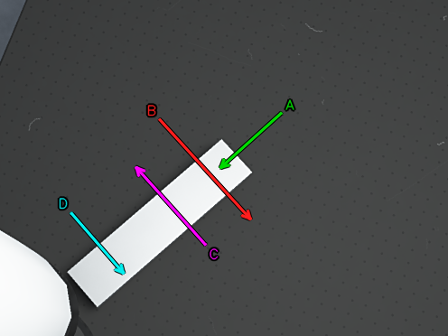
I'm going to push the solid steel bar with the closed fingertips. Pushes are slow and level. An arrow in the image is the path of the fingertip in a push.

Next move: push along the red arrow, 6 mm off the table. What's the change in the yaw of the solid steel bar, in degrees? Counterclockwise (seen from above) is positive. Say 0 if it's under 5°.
-39
